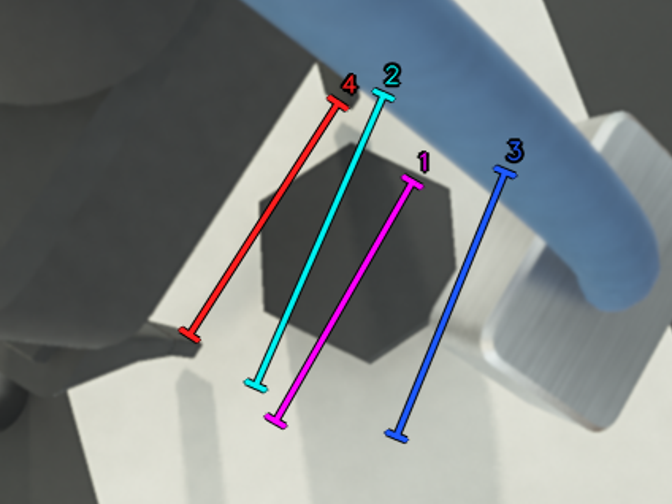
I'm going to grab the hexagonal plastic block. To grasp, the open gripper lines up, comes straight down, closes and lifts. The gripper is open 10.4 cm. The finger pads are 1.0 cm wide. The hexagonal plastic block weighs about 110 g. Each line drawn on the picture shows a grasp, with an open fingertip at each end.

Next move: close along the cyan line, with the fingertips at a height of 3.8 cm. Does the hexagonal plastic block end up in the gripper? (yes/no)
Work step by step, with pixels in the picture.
Open fingertips: [255, 385] and [383, 95]
Way in: clear.
Between the pads: nothing. They close 0.3 cm short of it.
Answer: no
